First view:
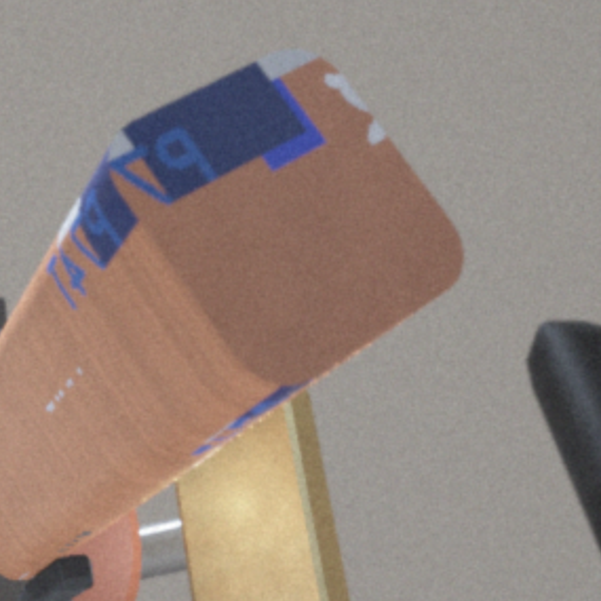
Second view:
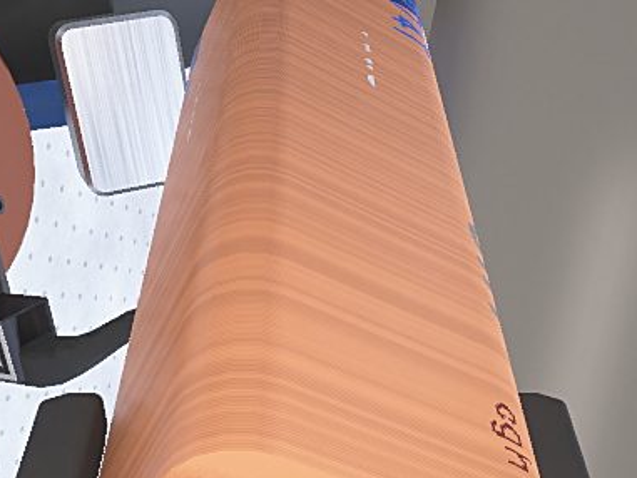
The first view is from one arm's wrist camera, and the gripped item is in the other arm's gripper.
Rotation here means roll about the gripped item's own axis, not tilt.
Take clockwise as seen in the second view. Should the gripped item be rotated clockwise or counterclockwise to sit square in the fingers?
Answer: counterclockwise
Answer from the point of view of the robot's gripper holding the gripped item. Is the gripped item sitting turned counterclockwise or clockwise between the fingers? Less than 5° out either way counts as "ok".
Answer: clockwise
